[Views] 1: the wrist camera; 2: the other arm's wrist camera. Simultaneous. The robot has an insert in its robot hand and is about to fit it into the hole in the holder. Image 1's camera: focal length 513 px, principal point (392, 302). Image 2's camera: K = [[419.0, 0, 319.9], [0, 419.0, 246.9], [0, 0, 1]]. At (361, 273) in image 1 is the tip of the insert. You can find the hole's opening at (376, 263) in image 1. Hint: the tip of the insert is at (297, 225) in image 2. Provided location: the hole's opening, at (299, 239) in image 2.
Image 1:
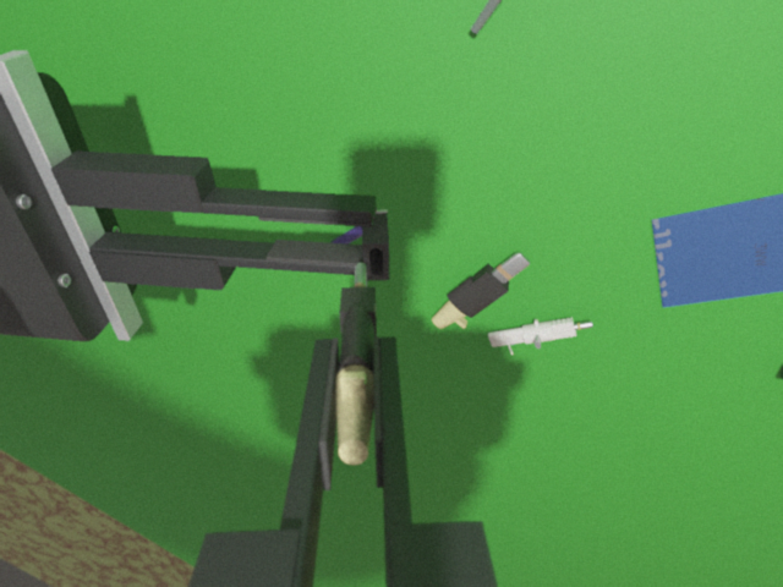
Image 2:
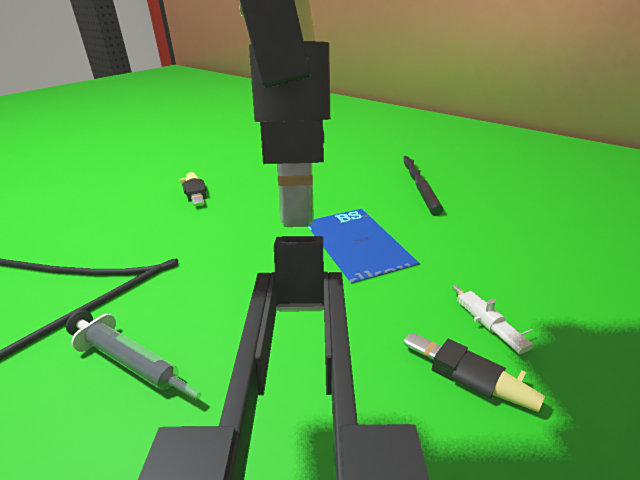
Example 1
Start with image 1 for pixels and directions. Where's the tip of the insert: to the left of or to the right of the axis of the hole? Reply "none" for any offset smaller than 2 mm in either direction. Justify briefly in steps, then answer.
Tip at (361, 273), hole at (376, 263)
Gap along the axis ≈ 5.8 mm
Pushed straight in, it lands at (361, 263)
Its miss has a component of 14.9 px left
Scale that way ≈ 2.91 px/mm
Offset = 14.9 / 2.91 = 5.1 mm
Answer: left
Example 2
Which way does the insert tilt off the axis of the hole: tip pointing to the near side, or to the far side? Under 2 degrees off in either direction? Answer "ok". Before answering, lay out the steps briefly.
If it were straight, the insert would be seen about 36° from end-on
It's seen about 35° from end-on
Its back end leans 36 - 35 = 1° to the near side, so its tip points to the far side
Answer: ok
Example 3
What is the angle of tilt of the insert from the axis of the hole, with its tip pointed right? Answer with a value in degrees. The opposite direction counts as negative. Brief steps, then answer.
Tip at (361, 273)
50 mm back along its center line: (356, 383)
If it were straight, that would be at (360, 386)
The difference has a component of 3.8 px left
At about 3.86 px/mm, that's 3.8 / 3.86 = 1.0 mm
Its back end leans asin(1.0 / 50) = 1° that way, so its tip points right
Answer: 1
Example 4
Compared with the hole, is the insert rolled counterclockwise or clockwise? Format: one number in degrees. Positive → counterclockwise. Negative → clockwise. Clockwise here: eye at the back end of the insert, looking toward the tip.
0
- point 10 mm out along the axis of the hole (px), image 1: (376, 280)
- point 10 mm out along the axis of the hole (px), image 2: (298, 209)
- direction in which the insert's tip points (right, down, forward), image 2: [0.03, 0.95, 0.31]
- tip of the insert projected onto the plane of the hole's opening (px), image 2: (297, 243)
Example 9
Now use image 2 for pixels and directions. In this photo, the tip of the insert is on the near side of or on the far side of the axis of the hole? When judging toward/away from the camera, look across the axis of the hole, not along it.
near side
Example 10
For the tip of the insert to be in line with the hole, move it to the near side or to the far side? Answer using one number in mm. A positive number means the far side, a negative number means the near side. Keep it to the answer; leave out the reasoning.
5.1
